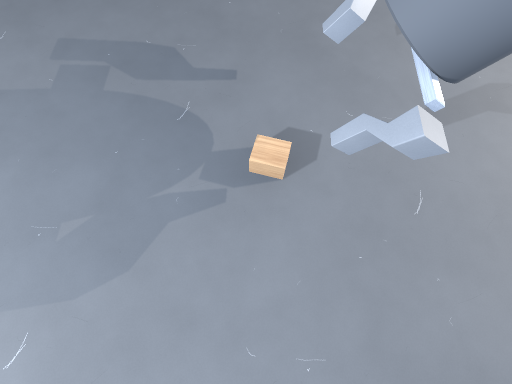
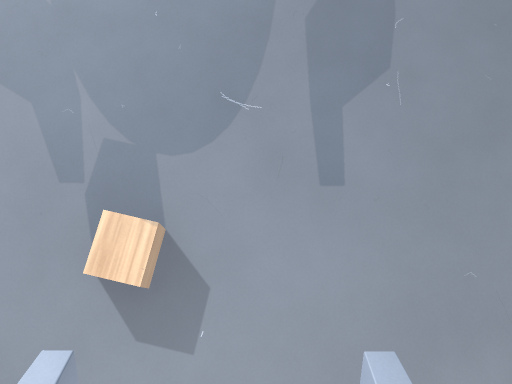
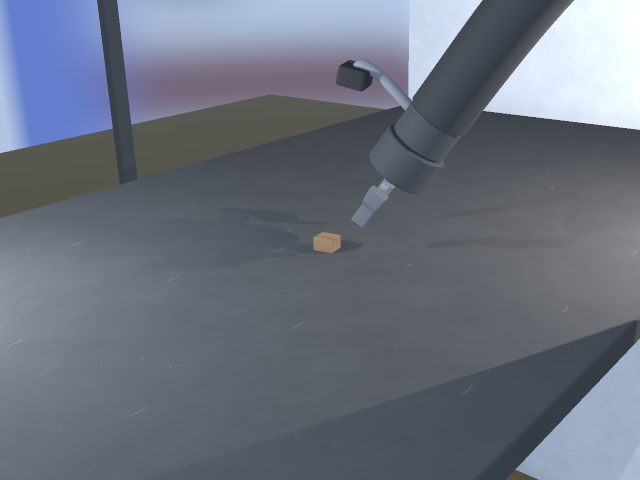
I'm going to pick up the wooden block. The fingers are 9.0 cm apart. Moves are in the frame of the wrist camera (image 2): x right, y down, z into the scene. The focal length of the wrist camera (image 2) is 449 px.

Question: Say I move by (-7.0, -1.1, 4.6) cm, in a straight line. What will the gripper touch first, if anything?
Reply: The table

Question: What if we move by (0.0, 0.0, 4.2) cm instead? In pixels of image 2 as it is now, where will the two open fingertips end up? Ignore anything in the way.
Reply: (118, 330) and (337, 331)
